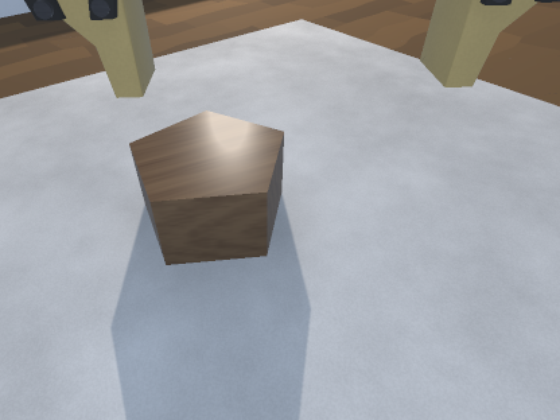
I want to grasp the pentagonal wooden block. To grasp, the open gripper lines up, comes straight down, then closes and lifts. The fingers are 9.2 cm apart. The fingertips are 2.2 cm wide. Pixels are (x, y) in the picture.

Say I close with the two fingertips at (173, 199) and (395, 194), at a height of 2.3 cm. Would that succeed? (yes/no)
no
